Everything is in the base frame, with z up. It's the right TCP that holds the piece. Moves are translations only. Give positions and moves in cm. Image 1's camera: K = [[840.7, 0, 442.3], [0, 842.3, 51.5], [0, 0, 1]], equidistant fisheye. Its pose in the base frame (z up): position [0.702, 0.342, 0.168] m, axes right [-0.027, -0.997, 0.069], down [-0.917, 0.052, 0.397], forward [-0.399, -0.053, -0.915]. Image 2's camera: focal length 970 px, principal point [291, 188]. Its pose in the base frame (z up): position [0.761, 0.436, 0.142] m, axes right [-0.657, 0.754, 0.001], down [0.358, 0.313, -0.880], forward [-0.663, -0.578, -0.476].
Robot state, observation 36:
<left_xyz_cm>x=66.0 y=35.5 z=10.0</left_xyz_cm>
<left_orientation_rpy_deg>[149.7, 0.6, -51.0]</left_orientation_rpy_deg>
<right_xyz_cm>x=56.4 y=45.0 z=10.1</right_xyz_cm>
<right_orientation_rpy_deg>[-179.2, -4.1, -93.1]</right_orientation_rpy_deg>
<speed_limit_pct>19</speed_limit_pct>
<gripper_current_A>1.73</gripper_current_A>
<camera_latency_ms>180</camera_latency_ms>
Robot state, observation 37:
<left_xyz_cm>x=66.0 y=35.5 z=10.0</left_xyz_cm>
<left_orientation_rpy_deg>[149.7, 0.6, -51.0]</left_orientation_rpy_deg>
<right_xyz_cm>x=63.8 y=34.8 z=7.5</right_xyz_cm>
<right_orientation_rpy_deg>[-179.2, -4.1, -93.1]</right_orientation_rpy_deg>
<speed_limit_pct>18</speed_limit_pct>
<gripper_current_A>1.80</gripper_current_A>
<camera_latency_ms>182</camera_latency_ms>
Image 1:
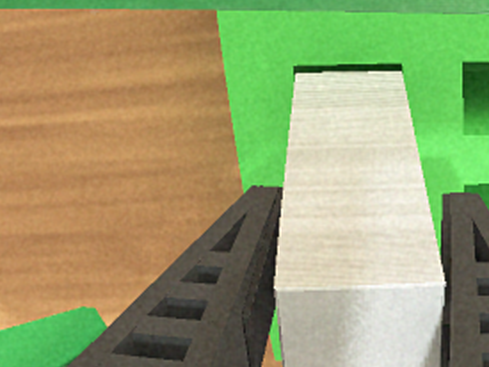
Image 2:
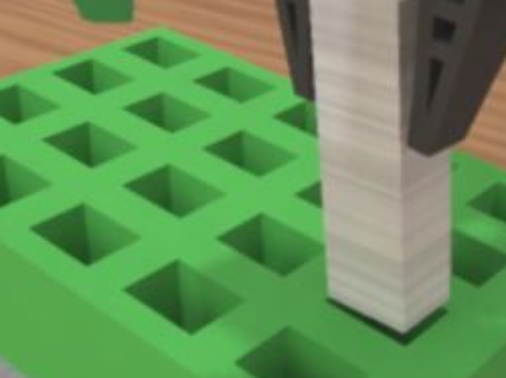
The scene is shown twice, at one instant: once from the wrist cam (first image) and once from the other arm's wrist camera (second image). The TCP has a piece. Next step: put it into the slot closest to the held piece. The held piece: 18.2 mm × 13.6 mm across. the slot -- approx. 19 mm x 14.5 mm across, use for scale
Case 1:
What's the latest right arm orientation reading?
[-179.2, -4.1, -93.1]

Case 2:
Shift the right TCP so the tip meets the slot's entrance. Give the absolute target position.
x=63.8 y=34.8 z=7.3
